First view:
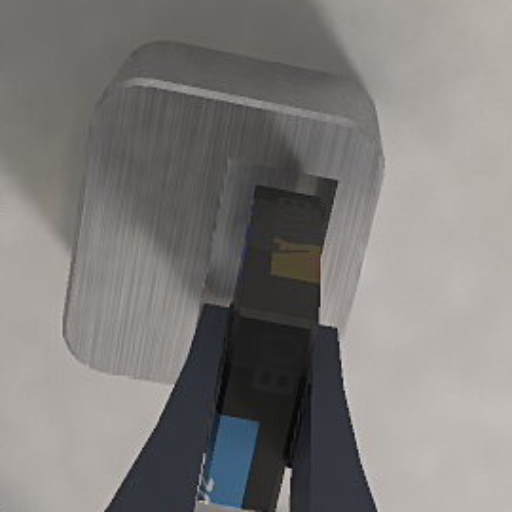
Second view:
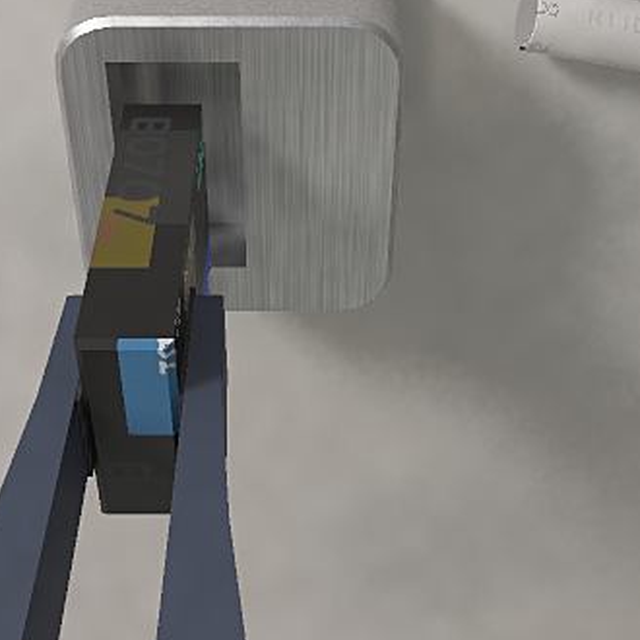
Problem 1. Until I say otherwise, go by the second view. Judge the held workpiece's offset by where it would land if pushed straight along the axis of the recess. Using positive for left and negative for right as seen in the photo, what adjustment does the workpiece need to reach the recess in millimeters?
-1.1 mm

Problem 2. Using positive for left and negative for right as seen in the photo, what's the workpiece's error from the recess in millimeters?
+1.1 mm

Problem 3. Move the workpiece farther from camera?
No

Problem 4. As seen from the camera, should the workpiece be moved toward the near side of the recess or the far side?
near

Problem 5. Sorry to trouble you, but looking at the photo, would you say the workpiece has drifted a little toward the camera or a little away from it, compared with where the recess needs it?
away
